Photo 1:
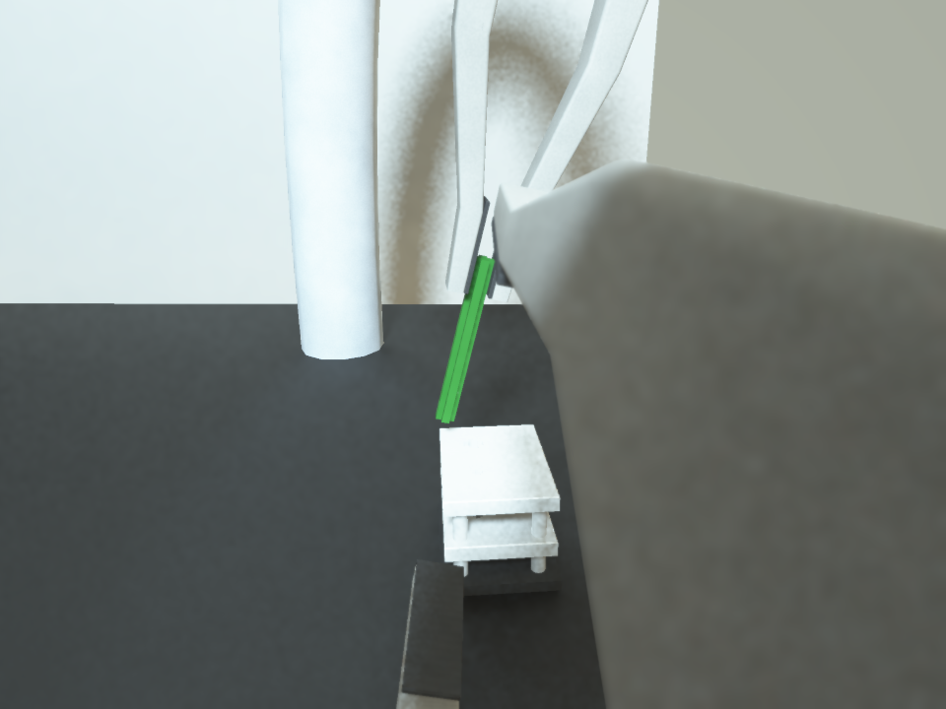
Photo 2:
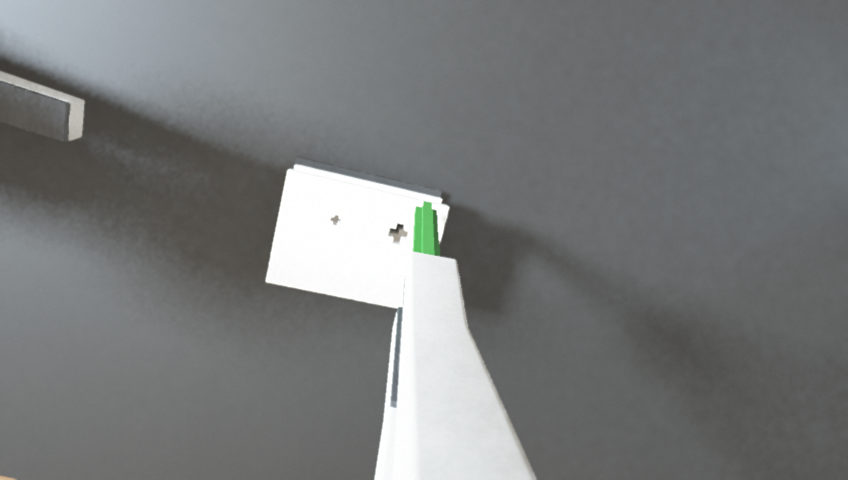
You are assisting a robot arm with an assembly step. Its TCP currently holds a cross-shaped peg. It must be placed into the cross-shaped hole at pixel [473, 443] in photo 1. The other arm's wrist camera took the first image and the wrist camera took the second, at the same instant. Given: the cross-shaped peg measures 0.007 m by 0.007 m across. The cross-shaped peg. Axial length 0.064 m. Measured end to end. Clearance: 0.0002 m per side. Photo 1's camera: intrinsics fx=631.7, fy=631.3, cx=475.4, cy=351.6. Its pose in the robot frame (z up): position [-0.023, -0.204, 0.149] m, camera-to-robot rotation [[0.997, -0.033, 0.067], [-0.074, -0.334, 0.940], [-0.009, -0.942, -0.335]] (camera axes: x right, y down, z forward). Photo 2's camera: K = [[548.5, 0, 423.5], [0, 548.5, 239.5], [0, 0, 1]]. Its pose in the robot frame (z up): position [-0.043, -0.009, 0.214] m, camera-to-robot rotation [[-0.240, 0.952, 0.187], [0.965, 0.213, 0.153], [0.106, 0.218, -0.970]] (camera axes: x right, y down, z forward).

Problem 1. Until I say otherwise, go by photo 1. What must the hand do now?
Swing the cross-shaped peg's back end 13.8° to the left and 2.2° further from the camera, pivoting on its tip. Turn it 2.9° clockwise, as seen from its back end. Shift the cross-shaped peg 10.7 mm to the right and 5.2 mm nearer to the camera. Then guide it straight in.
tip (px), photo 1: (444, 418)
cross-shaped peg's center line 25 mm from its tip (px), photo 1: (459, 359)
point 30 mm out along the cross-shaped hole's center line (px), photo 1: (472, 369)
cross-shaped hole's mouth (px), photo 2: (399, 234)
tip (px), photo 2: (425, 211)
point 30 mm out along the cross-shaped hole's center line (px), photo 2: (405, 256)
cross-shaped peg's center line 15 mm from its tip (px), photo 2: (425, 231)
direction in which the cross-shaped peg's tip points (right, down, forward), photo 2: [0.00, -0.43, 0.90]
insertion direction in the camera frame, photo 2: [-0.11, -0.22, 0.97]
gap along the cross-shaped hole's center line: 8.3 mm
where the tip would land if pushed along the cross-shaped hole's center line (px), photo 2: (422, 207)
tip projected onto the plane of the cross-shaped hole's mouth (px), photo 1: (445, 437)
